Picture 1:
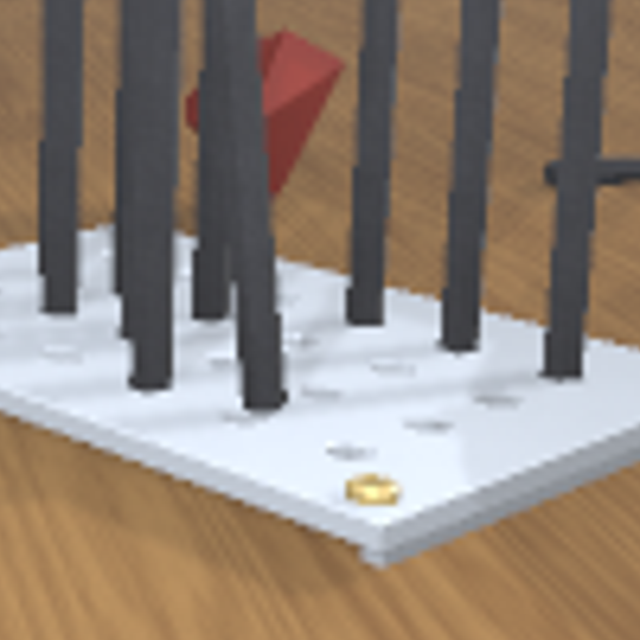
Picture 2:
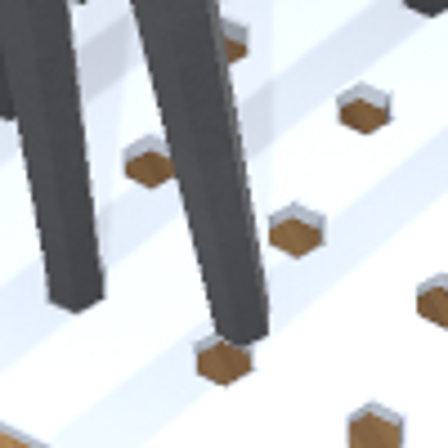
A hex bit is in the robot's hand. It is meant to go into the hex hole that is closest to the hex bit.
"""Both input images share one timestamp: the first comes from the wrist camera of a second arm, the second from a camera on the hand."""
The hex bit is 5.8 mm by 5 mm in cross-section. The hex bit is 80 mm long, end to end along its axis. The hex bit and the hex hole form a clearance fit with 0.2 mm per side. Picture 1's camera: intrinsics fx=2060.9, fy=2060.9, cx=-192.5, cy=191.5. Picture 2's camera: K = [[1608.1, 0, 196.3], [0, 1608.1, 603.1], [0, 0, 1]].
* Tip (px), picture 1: (265, 407)
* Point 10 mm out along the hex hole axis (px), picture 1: (247, 341)
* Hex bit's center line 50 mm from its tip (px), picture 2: (178, 16)
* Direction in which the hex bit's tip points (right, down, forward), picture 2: [0.12, 0.24, 0.96]
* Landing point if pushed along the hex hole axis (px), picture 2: (243, 324)
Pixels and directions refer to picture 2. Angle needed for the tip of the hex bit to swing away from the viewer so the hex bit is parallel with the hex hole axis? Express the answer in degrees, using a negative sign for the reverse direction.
-1
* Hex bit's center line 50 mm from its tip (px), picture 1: (233, 25)
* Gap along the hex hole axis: 0.4 mm
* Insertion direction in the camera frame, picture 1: [0.01, 0.97, 0.23]
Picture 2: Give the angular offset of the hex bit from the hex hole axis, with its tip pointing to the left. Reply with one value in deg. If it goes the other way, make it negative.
-7
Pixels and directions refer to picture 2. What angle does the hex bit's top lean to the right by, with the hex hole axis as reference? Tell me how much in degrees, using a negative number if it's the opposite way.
-7
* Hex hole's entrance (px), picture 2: (223, 355)
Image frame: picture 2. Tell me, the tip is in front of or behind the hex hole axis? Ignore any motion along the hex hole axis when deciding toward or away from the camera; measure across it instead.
Behind
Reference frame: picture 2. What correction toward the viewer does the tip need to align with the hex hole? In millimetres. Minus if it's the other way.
3.3
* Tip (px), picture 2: (243, 322)
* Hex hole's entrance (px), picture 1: (244, 416)
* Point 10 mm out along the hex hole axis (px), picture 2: (225, 310)
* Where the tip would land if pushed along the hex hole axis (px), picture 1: (264, 410)
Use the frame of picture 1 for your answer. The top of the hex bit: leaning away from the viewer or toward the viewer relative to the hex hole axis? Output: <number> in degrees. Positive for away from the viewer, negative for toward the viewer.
1
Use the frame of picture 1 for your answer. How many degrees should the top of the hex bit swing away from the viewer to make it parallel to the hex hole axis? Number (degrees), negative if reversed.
-1
